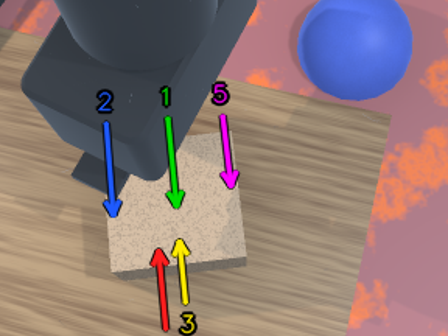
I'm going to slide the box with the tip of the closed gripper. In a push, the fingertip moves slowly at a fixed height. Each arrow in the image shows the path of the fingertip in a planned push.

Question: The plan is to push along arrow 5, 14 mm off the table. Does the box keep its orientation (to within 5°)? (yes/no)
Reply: no
